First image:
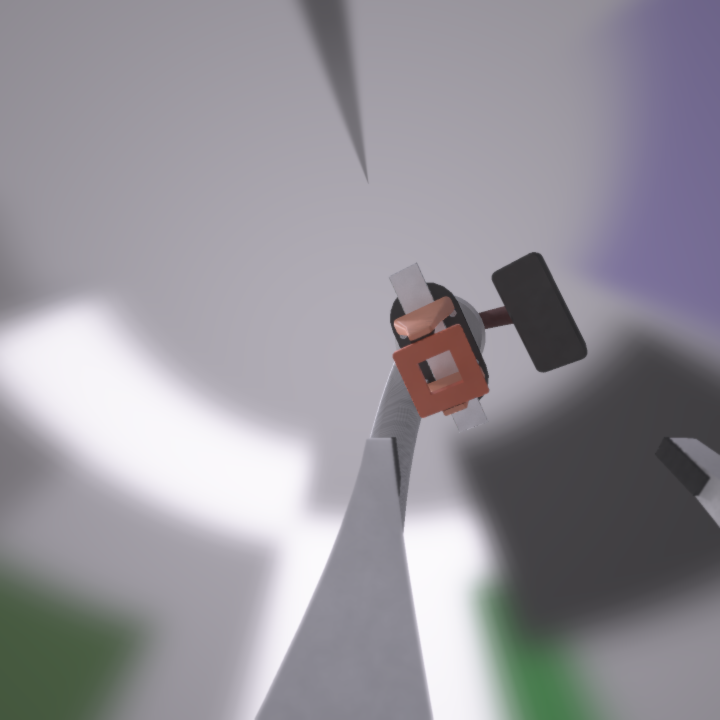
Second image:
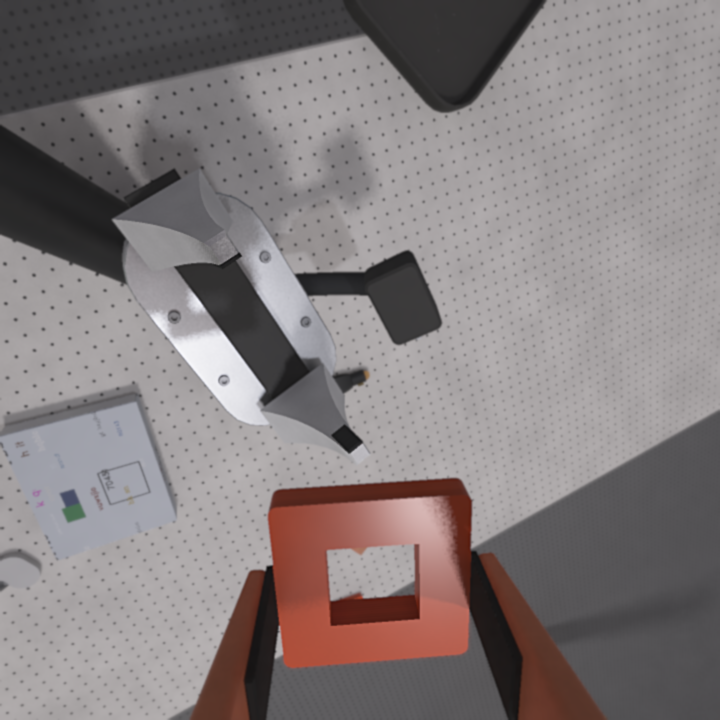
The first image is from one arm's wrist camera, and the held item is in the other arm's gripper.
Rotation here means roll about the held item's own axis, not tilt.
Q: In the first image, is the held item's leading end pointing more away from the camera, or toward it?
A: Toward
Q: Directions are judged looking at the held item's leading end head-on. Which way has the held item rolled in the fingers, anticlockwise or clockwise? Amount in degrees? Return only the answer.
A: 0°
